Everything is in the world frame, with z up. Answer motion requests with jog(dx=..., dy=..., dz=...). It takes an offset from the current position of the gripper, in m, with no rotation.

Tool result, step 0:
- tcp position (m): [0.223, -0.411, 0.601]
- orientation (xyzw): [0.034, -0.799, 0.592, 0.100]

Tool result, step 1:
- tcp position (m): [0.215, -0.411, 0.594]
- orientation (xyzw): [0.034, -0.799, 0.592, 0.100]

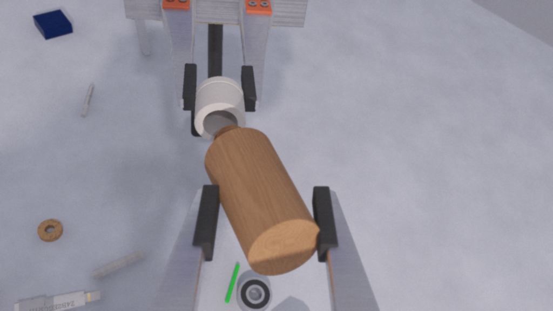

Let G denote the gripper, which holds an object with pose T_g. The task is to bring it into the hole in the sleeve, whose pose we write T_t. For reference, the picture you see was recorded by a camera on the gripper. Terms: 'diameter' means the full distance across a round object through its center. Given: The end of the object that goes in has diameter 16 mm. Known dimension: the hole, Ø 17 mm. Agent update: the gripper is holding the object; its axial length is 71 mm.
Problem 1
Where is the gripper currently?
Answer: [0.215, -0.411, 0.594]

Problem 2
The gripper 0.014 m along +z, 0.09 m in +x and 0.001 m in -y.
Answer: jog(dx=0.090, dy=-0.001, dz=0.014)

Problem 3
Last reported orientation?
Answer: [0.034, -0.799, 0.592, 0.100]

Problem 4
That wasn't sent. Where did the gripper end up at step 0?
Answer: [0.223, -0.411, 0.601]
